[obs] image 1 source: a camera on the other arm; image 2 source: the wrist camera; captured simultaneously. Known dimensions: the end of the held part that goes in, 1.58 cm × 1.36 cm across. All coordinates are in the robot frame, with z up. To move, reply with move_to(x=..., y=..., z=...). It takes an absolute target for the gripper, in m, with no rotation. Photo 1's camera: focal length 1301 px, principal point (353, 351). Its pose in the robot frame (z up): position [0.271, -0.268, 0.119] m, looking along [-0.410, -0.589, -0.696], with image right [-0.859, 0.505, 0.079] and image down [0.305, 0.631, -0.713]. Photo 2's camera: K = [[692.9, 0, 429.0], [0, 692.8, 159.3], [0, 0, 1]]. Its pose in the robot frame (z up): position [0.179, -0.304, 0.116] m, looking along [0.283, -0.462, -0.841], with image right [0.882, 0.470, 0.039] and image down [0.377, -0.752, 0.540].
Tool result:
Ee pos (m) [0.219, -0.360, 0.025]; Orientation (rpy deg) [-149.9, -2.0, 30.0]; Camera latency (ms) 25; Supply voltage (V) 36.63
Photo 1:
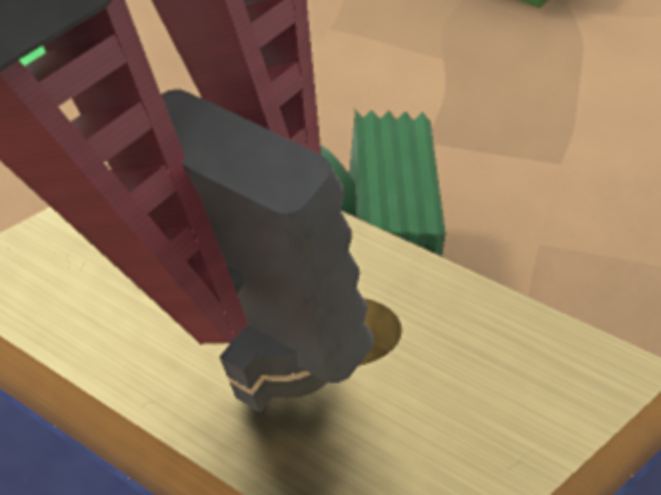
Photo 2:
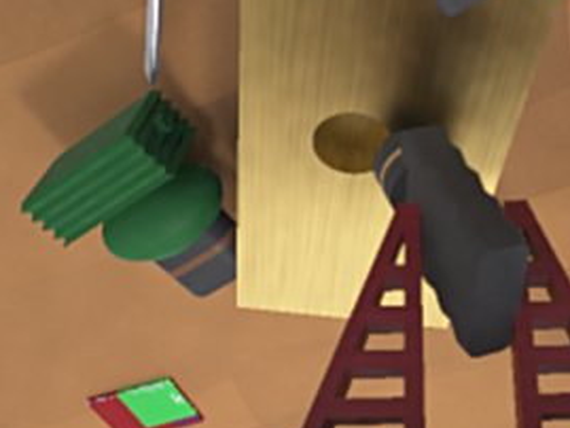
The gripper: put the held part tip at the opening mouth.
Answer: move_to(x=0.209, y=-0.364, z=0.022)
